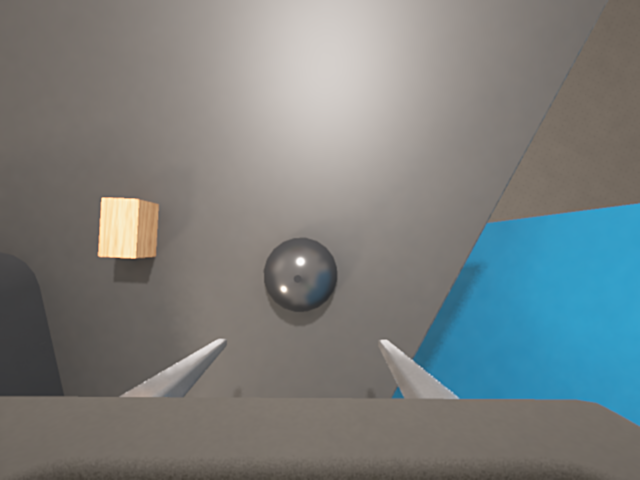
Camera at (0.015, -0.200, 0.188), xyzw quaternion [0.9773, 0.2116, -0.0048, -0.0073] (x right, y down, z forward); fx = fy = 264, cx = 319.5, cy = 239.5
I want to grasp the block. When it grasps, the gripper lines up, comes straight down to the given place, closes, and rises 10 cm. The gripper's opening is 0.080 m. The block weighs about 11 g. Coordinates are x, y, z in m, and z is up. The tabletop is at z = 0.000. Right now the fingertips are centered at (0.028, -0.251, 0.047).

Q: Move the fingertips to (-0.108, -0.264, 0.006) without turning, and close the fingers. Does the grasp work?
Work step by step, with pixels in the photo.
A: Open fingertips: (62, 254) and (177, 254)
Their height above the table: 0.006 m
Way in: clear.
The fingers overlap it by 0.015 m from their tips.
They meet a corner or a slope.
That's too steep for friction to hold.
Answer: No

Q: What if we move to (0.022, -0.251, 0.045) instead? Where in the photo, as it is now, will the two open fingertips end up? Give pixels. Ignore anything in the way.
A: (218, 335) and (366, 336)

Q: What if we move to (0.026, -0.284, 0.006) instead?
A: (227, 362) and (343, 362)

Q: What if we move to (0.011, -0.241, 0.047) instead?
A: (206, 310) and (357, 311)

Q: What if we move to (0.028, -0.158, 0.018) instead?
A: (304, 192) and (428, 192)
